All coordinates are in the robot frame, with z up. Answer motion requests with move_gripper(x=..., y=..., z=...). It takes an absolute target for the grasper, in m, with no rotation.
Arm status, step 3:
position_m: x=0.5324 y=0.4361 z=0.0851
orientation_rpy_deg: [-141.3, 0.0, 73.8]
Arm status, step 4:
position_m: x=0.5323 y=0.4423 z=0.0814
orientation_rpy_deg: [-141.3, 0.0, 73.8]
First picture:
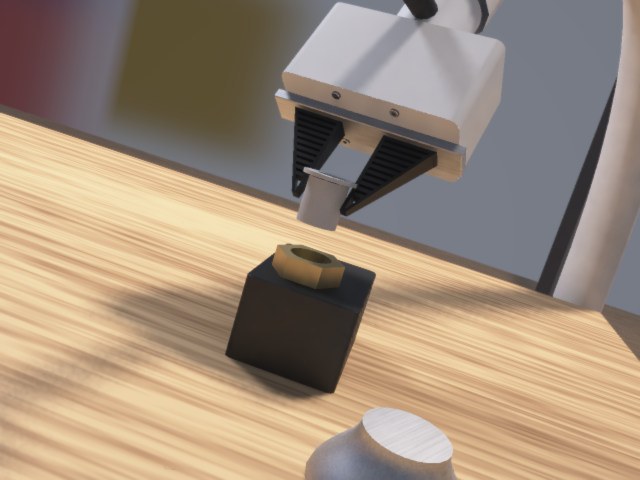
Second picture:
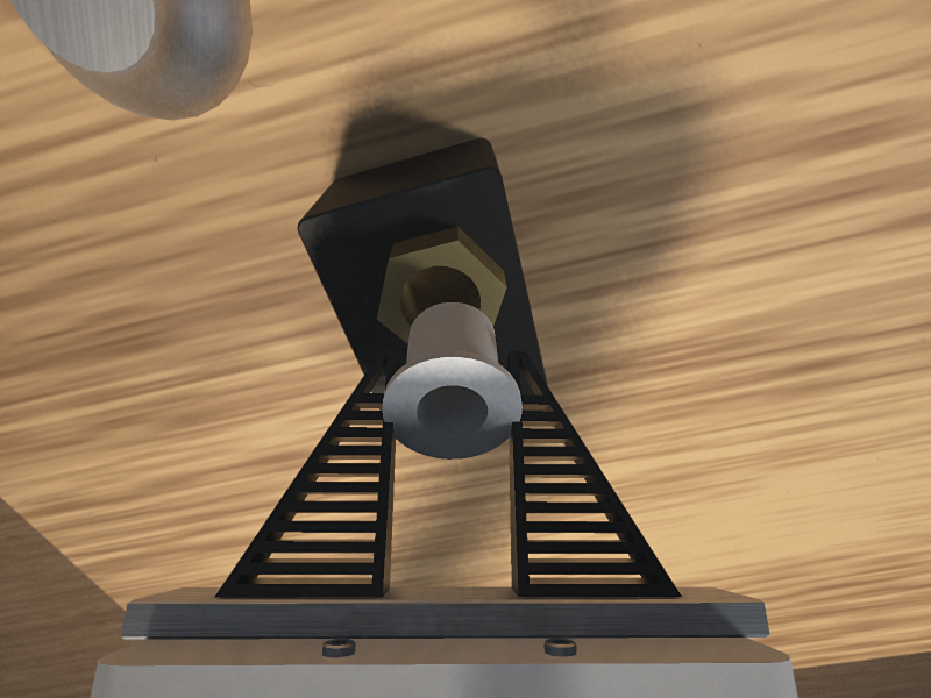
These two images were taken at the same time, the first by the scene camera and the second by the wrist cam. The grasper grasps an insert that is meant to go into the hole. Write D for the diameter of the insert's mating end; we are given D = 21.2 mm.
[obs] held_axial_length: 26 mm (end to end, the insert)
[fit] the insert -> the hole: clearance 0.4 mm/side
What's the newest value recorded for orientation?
[-141.3, 0.0, 73.8]

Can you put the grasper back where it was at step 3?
move_gripper(x=0.5324, y=0.4361, z=0.0851)

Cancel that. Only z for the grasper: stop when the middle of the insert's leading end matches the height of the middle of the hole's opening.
move_gripper(x=0.5323, y=0.4423, z=0.0656)
